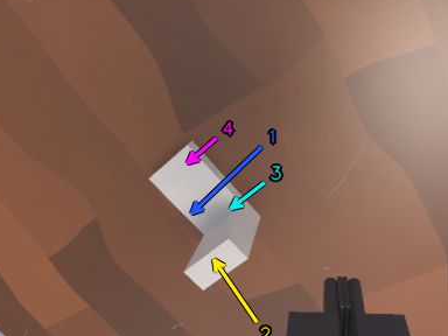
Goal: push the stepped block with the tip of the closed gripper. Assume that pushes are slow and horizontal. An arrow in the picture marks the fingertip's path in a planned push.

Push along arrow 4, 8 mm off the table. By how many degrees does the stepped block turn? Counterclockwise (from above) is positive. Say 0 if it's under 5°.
24
